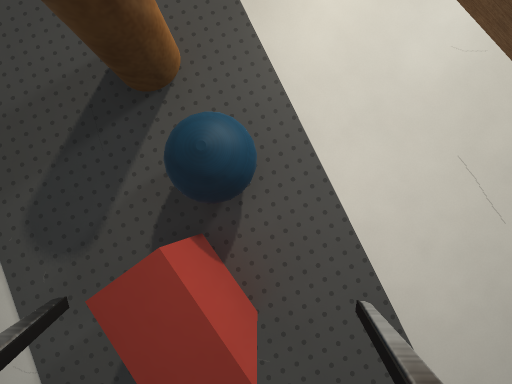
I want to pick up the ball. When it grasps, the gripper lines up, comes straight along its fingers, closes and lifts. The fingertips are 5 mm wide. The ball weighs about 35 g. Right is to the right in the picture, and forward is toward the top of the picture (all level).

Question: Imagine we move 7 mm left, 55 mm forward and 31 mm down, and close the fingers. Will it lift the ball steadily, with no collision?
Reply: Yes.

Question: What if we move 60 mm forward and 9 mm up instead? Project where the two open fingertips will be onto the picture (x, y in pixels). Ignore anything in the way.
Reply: (62, 131) and (358, 132)

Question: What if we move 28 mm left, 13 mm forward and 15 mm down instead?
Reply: (35, 257) and (273, 259)
